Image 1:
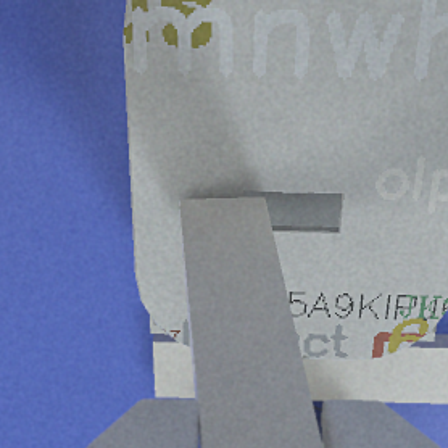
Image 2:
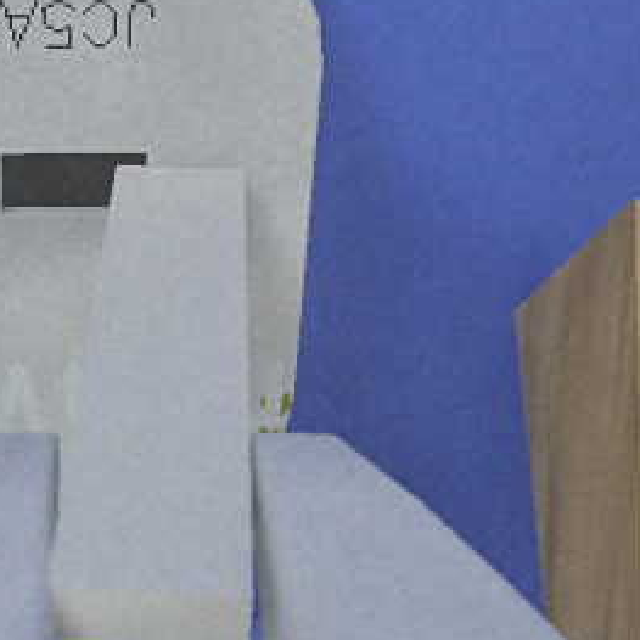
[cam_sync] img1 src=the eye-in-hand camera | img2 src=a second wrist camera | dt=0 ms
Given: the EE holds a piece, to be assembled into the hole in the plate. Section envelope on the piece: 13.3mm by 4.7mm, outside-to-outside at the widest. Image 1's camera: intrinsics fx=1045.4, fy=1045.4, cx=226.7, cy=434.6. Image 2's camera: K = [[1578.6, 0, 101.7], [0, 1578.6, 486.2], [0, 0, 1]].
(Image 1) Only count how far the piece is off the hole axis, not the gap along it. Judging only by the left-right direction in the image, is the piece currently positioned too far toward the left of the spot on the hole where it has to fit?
Yes

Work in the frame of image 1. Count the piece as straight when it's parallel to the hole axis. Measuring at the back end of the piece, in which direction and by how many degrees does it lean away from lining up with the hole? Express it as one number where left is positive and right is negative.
-6°

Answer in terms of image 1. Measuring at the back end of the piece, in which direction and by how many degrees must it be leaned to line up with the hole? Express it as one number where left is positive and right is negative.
+6°

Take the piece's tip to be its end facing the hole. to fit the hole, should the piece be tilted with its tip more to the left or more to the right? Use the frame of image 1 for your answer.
right
